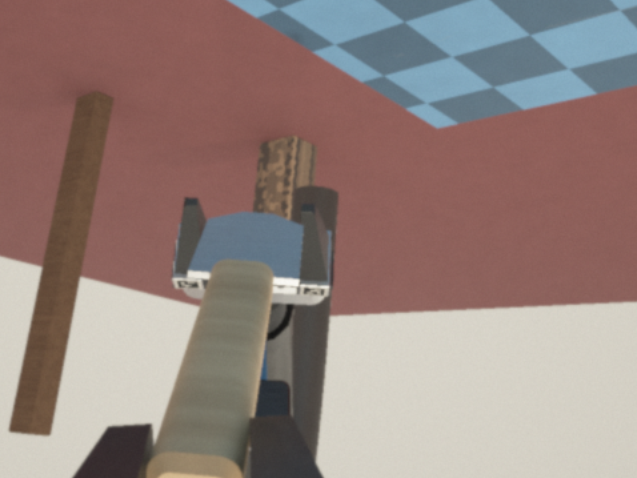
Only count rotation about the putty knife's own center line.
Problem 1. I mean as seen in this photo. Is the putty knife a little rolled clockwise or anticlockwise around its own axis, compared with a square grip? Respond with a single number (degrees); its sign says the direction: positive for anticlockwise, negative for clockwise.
-5
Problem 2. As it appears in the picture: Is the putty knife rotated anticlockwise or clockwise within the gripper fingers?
clockwise
